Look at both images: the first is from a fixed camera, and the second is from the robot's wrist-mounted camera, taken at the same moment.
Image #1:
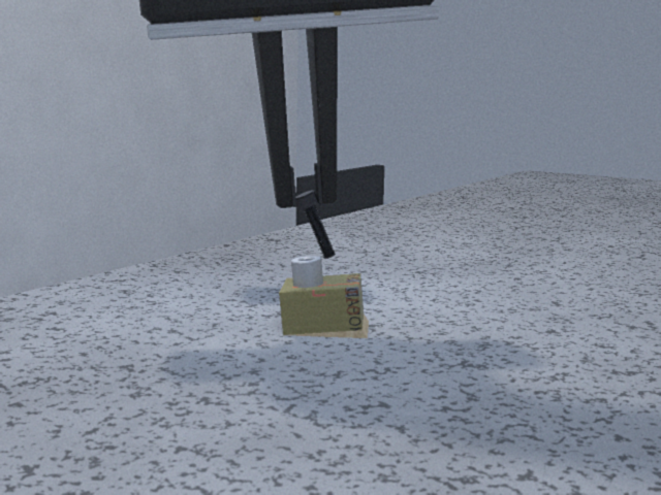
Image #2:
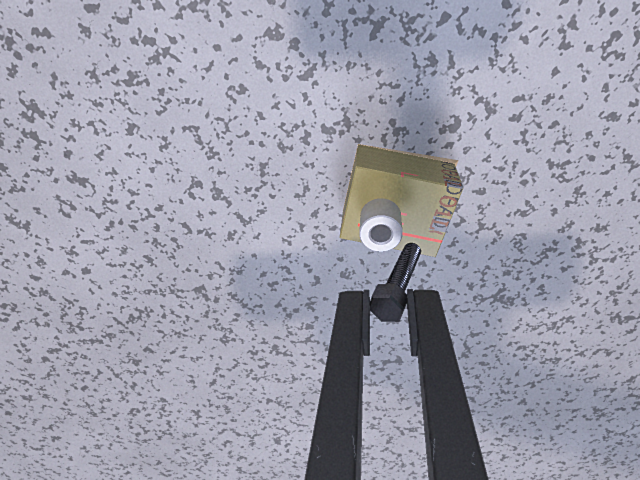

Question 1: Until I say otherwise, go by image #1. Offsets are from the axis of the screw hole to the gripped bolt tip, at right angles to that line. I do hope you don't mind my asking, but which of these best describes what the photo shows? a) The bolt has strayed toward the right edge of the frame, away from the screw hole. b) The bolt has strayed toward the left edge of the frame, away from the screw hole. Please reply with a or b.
a
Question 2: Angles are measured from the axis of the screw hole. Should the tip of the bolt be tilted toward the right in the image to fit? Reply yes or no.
no
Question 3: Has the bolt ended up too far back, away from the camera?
No
